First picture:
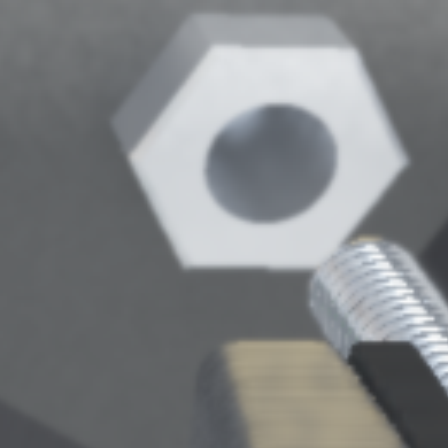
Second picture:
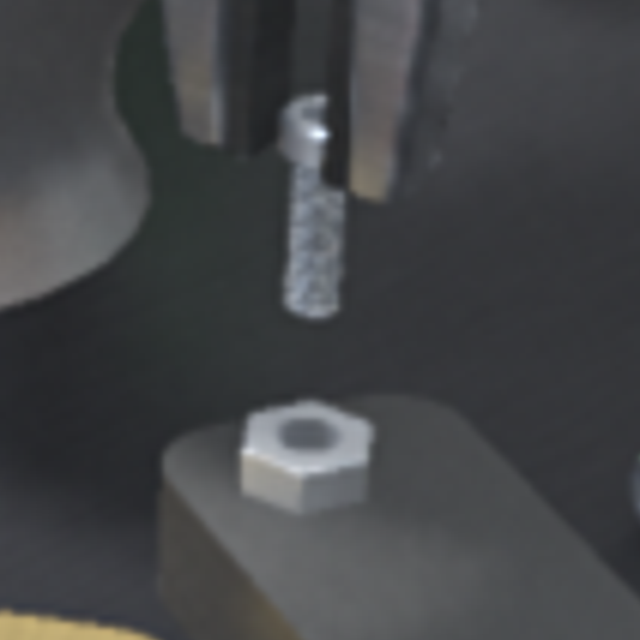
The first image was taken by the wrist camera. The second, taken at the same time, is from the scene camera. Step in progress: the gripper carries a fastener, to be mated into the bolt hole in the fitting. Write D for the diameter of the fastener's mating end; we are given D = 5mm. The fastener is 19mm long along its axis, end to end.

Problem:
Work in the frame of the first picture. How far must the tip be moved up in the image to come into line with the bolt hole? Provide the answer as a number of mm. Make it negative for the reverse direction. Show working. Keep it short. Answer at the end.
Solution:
Tip at (362, 287), bolt hole at (271, 164)
Gap along the axis ≈ 14.4 mm
Pushed straight in, it lands at (271, 150)
Its miss has a component of 13.8 px up in the image
Scale that way ≈ 18.63 px/mm
Offset = 13.8 / 18.63 = 0.7 mm
Answer: -0.7

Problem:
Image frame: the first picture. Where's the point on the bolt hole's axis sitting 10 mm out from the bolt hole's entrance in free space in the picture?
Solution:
(332, 256)

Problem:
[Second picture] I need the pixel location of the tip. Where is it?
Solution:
(311, 304)

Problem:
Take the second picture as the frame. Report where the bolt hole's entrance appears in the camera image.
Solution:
(307, 435)

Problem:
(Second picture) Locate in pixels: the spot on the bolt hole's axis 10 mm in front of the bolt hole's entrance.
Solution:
(313, 342)

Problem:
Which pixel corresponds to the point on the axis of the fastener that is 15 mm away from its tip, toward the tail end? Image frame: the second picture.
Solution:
(320, 158)

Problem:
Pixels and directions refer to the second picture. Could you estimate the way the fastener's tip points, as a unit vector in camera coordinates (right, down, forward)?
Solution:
[-0.02, 0.75, 0.66]

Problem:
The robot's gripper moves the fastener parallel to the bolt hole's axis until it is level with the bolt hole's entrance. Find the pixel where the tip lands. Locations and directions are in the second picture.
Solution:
(304, 438)
